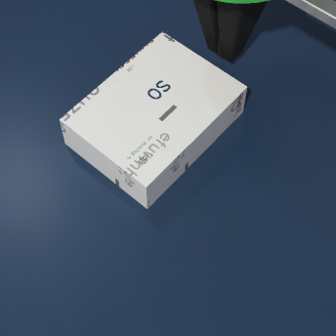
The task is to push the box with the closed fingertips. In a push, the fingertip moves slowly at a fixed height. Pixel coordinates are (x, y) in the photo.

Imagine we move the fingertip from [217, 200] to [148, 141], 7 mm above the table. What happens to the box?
It slides, and turns clockwise by about 15° (seen from above).
